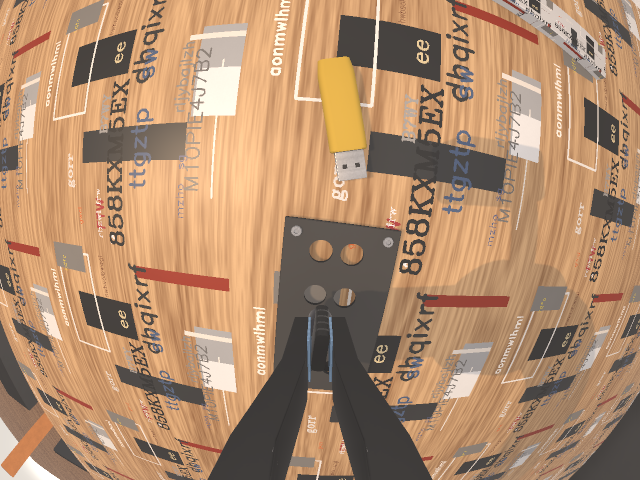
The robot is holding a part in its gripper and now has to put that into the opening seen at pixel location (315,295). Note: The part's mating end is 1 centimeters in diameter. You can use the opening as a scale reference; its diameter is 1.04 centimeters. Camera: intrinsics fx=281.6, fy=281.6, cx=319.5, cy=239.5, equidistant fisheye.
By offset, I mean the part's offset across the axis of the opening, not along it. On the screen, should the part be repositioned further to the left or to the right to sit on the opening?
It should be repositioned further to the left.
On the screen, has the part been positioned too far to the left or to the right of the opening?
It has been positioned too far to the right.
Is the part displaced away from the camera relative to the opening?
Yes
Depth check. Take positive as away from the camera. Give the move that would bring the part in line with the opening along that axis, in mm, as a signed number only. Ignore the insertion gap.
-5
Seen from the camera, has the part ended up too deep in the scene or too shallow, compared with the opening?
Too deep
